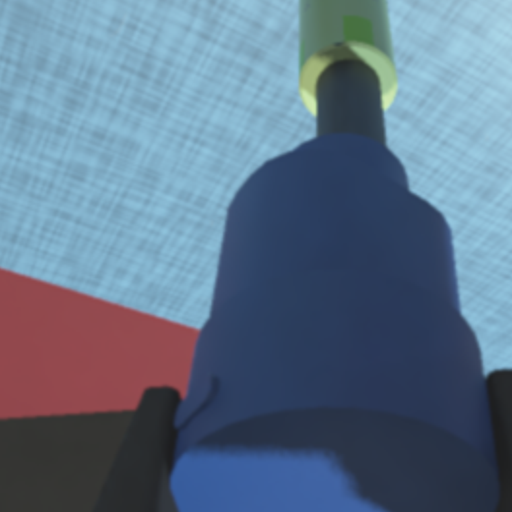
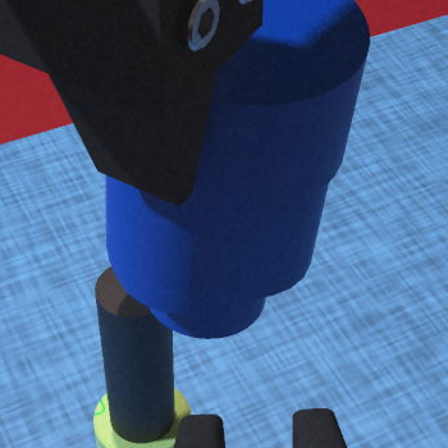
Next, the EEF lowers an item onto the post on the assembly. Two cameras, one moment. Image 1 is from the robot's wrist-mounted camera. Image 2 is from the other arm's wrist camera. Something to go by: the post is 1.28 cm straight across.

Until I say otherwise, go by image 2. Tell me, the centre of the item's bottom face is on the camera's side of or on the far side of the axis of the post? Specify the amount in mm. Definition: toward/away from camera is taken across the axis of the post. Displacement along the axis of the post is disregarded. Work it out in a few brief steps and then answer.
Image 2: leading end at (205, 292), post at (133, 288)
Image 1: leading end at (341, 187), post at (356, 227)
Let g be the gap along the axis, d the offset away from image 2's camera, and s the offset to the right in image 2
s ≈ 11.8 mm
In image 2 it looks -1.5 mm out along the axis: 0.66 g + 0.75 d - 0.04 s = -1.5
In image 1 it looks -1.8 mm across the axis (right is positive): -0.84 d - 0.53 s = -1.8
Solving: g = 4.5 mm, d = -5.3 mm
Answer: Camera's side, 5.3 mm

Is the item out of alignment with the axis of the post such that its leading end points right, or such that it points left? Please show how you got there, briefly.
Leading end at (205, 292)
30 mm back along its center line: (220, 150)
If it were straight, that would be at (206, 151)
The difference has a component of 14.2 px right
At about 7.17 px/mm, that's 14.2 / 7.17 = 2.0 mm
Its tail end leans asin(2.0 / 30) = 4° that way, so its leading end points left
Answer: Left
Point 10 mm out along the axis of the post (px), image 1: (359, 272)
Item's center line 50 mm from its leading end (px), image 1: (334, 491)
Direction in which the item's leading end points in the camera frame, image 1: [0.01, -0.74, 0.67]
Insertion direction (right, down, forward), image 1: [-0.03, -0.77, 0.63]
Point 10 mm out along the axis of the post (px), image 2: (130, 247)
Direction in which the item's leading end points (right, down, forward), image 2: [-0.12, 0.64, 0.76]
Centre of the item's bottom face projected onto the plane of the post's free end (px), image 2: (205, 310)
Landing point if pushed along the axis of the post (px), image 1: (340, 167)

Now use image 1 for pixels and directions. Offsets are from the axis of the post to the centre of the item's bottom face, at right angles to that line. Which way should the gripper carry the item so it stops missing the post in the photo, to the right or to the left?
It should carry it to the right.

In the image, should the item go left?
No
